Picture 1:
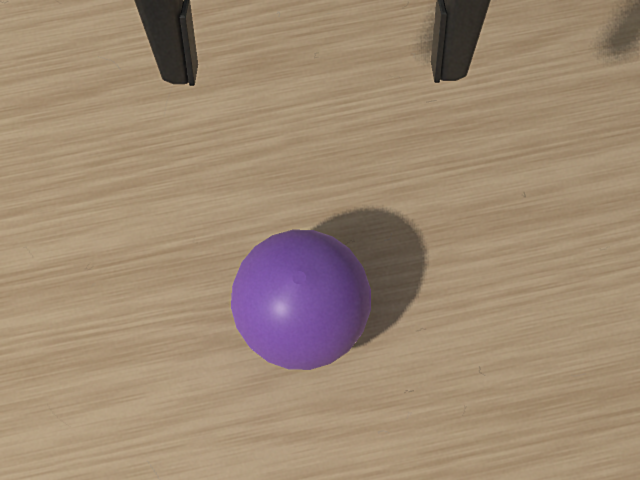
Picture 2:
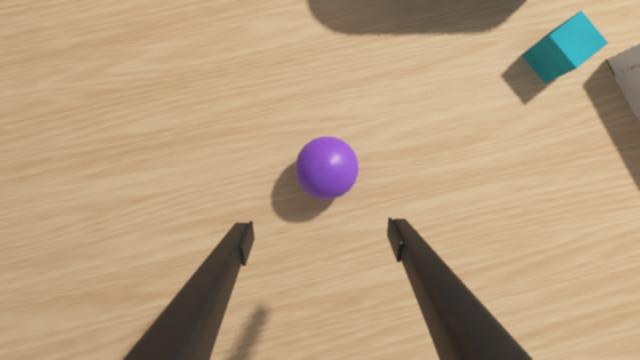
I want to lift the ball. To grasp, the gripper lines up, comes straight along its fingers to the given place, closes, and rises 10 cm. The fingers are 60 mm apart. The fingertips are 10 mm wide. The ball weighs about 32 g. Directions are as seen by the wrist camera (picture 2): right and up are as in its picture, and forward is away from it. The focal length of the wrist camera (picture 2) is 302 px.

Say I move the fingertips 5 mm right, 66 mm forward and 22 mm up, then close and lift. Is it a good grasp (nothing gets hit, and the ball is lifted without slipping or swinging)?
No

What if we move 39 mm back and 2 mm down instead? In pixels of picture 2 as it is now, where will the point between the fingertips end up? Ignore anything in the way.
(320, 253)

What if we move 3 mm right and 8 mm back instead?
(328, 230)

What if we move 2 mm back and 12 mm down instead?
(320, 255)

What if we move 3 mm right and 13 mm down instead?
(326, 257)
